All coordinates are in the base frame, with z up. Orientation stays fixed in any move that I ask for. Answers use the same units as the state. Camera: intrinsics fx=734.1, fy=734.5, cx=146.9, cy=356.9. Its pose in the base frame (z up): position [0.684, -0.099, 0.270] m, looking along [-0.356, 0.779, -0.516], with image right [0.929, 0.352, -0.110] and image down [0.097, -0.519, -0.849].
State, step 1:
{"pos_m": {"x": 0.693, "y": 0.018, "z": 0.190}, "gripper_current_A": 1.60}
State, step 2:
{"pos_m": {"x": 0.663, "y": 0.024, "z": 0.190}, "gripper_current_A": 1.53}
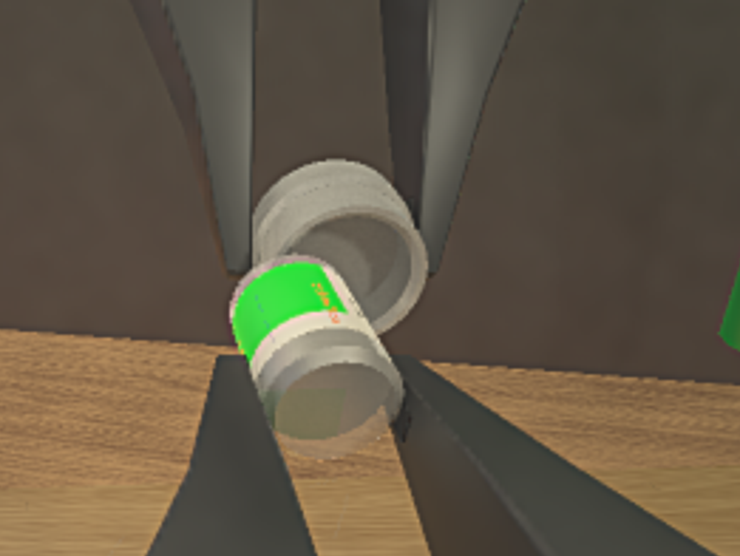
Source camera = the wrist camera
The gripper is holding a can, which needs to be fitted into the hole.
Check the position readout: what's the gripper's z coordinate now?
0.190 m
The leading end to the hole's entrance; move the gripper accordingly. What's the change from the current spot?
{"x": 0.012, "y": 0.005, "z": 0.004}
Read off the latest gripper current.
1.53 A
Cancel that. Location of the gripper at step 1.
{"x": 0.693, "y": 0.018, "z": 0.190}
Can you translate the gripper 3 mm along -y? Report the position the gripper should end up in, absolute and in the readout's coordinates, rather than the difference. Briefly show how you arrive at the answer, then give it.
Now at {"x": 0.663, "y": 0.024, "z": 0.190}
Move by {"x": 0.000, "y": -0.003, "z": 0.000}
x: 0.663 + 0.000 = 0.663
y: 0.024 - 0.003 = 0.021
z: 0.190 + 0.000 = 0.190
So: {"x": 0.663, "y": 0.021, "z": 0.190}
